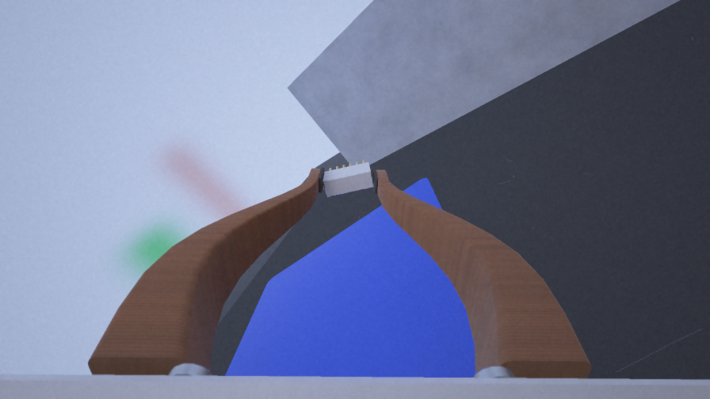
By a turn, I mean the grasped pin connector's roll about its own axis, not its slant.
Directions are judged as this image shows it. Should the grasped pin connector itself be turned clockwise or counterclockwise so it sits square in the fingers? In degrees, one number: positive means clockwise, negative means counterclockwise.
14
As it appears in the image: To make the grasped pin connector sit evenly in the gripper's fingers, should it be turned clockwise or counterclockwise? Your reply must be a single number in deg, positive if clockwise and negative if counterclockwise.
14
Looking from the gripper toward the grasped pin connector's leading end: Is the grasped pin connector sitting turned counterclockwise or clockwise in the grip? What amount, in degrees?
counterclockwise, 14 degrees
